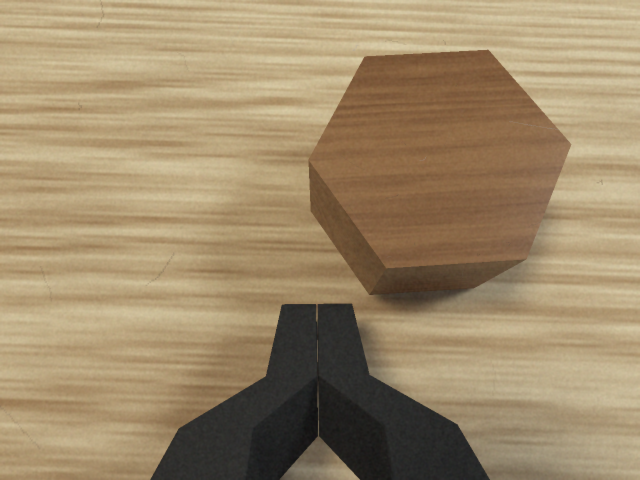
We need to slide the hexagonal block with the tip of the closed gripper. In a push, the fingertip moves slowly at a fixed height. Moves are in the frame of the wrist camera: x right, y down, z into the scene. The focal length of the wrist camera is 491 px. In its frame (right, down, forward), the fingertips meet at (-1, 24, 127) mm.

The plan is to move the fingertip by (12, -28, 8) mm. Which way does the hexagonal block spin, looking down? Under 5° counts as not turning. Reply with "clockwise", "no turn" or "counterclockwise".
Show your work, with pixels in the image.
The push goes from (317, 333) to (362, 225).
In the image, it goes mostly up.
The center of mass is at (424, 182). Projected to the push's height, it's at (419, 190).
The push's line passes left of the center of mass.
Pushing up, left of the center of mass, turns it clockwise.
Answer: clockwise
